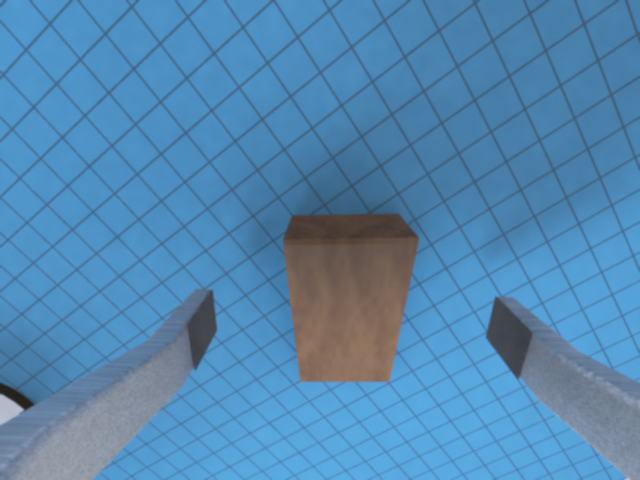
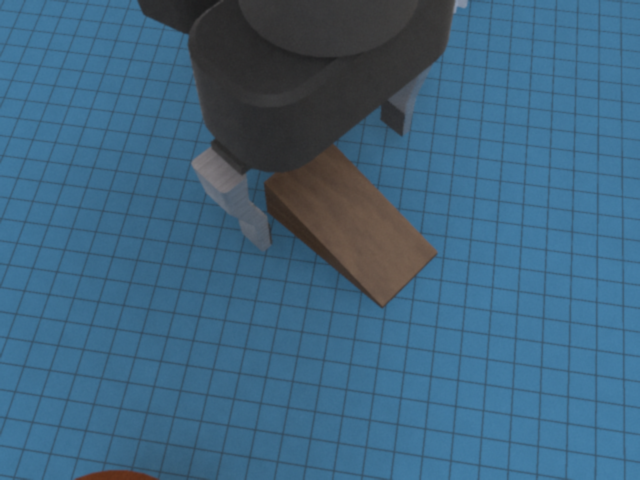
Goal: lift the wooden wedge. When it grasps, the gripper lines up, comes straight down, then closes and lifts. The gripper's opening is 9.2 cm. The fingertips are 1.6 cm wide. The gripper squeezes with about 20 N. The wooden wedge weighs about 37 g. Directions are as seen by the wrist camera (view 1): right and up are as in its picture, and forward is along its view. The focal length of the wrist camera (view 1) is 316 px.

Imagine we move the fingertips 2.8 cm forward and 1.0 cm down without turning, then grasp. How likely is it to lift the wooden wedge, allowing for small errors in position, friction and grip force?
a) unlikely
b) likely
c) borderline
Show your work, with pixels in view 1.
Open fingertips: (236, 320) and (454, 326)
Their height above the table: 1.2 cm
Way in: clear.
The fingers overlap it by 0.7 cm from their tips.
Width at the pads: 4.3 cm
Once gripped, the pads press on it head-on.
Weight: about 37 g
Center of mass: (346, 292), 1.3 cm horizontally from the middle of where it's gripped
The pads can hold that.
Answer: b
